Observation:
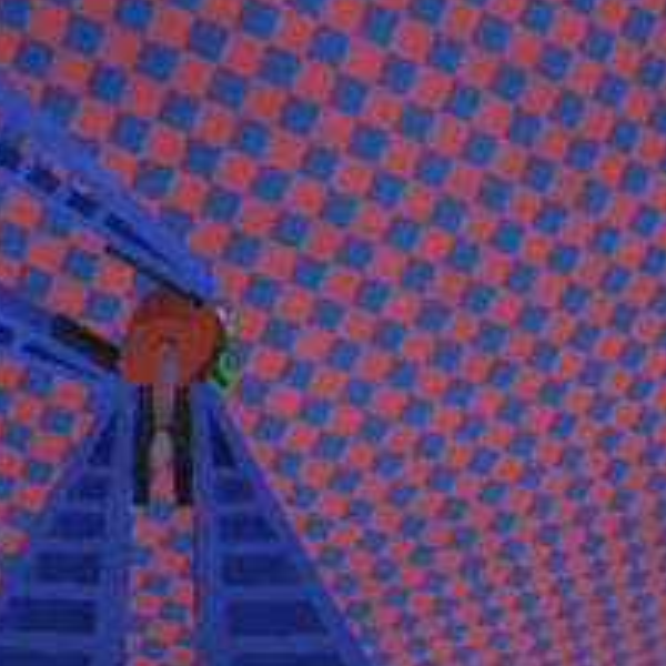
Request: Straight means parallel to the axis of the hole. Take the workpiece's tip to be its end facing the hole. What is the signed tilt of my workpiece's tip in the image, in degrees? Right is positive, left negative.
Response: -2°
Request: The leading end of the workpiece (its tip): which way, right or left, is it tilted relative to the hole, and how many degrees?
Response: Left, 2°
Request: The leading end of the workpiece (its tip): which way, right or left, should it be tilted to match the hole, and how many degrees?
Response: Right, 2°
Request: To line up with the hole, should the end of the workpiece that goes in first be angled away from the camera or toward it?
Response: toward
